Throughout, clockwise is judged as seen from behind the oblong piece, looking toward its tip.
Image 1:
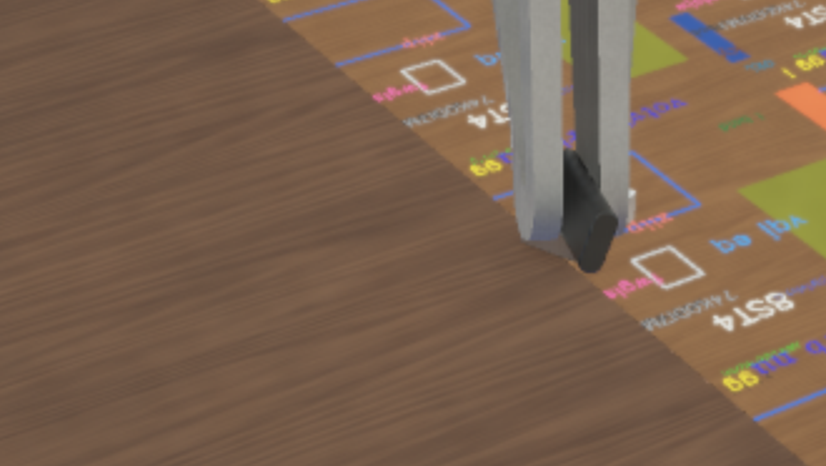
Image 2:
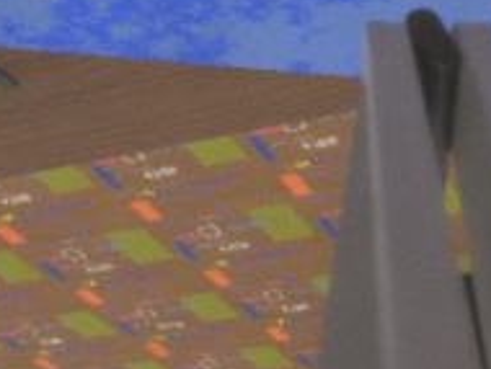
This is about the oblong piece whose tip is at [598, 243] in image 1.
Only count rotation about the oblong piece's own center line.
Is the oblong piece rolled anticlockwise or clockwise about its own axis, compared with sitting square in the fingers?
anticlockwise
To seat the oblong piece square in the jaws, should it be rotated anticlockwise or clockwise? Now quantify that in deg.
clockwise, 18 degrees
